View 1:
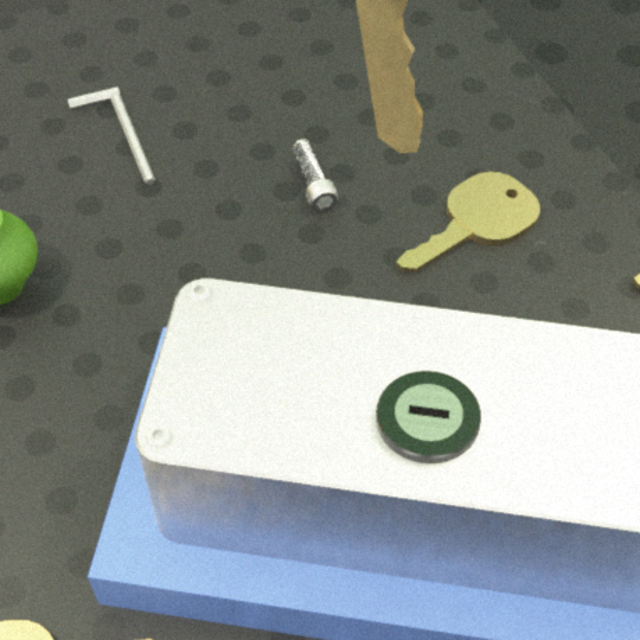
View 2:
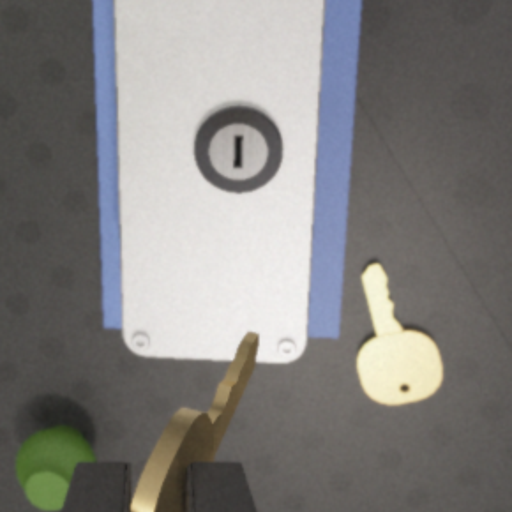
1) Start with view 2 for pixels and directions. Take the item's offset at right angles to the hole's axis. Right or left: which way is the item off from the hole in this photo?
It's off to the right.

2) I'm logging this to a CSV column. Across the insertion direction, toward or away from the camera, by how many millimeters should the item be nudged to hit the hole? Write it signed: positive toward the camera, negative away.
9.1

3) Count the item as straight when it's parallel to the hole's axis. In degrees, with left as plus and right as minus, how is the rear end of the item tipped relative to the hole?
+15.7°

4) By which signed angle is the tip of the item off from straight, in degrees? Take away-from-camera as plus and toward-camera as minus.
-14.7°
